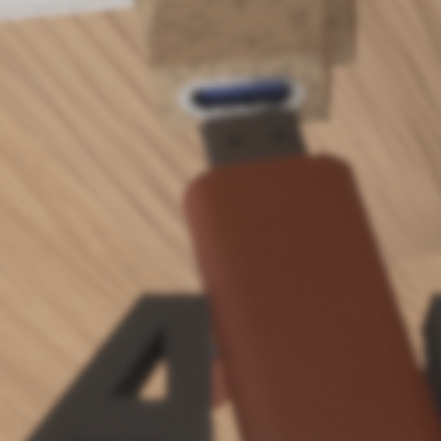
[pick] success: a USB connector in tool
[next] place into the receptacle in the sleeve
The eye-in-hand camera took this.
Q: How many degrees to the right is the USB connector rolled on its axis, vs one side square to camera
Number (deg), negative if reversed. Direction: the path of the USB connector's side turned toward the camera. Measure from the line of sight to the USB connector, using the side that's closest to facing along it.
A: 14
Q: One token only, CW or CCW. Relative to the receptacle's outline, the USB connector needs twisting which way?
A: CCW
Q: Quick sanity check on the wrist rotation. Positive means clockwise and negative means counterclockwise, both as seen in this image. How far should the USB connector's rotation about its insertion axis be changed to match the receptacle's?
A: -12°
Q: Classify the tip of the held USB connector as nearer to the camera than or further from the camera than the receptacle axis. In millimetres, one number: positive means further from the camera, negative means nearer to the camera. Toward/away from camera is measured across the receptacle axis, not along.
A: -0.2
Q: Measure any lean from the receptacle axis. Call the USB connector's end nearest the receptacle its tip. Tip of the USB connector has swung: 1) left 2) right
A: 1
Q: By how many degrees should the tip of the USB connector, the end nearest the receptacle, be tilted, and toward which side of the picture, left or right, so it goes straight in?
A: 15° to the right
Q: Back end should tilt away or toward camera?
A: away
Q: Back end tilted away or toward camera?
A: toward
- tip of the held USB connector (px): (246, 119)
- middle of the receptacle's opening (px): (240, 96)
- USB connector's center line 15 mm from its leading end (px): (289, 263)
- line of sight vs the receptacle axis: 49 deg
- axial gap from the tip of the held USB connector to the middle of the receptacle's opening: 2.6 mm
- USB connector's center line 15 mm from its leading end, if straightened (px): (238, 271)
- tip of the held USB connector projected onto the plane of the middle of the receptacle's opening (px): (248, 95)
